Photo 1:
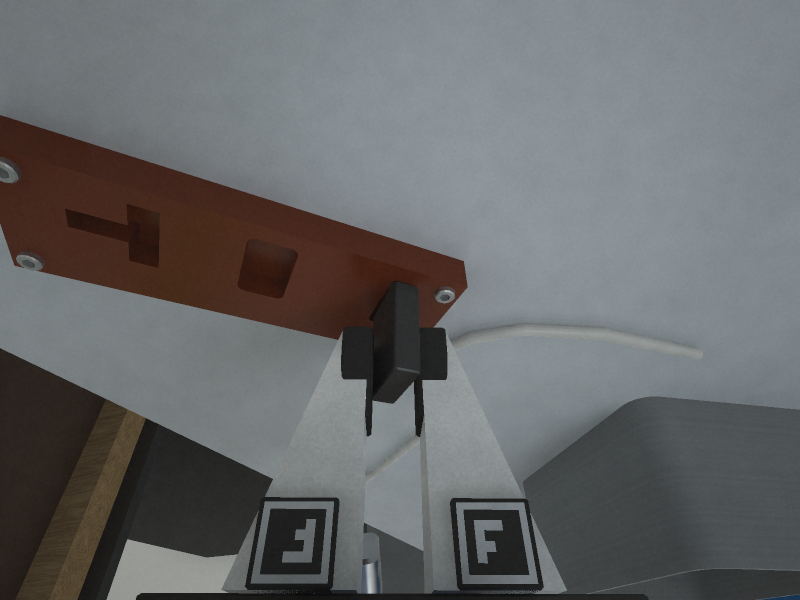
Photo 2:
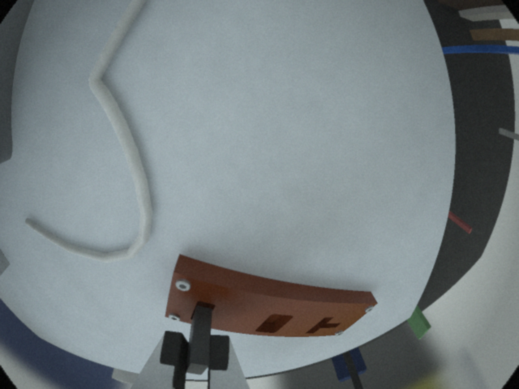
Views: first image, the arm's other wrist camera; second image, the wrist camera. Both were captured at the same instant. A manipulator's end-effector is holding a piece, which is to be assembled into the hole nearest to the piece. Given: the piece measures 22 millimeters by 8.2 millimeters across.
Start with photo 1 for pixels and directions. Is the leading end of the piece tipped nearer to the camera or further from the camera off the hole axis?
Nearer
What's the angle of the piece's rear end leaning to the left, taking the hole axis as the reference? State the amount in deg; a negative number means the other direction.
1
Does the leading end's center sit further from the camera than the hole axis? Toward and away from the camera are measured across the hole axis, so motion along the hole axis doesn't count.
No
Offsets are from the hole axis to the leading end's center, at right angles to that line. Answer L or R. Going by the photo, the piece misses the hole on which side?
R
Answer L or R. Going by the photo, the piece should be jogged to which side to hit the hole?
L
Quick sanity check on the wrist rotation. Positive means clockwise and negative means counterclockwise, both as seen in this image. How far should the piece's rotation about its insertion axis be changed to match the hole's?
3°
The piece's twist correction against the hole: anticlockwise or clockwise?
The twist correction is clockwise.
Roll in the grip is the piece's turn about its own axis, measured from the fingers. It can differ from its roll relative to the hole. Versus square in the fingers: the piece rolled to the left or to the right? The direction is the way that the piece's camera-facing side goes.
Right
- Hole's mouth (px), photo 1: (392, 304)
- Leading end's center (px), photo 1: (394, 302)
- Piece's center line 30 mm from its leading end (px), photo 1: (394, 385)
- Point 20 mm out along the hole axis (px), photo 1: (392, 354)
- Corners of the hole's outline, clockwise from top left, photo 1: (393, 279), (419, 287), (391, 325), (367, 319)
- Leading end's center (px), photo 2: (201, 316)
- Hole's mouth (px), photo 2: (202, 312)
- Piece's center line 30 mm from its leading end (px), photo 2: (196, 368)
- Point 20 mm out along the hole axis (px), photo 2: (198, 346)
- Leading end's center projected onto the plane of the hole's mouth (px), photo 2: (201, 314)
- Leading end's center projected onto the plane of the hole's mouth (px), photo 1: (394, 300)
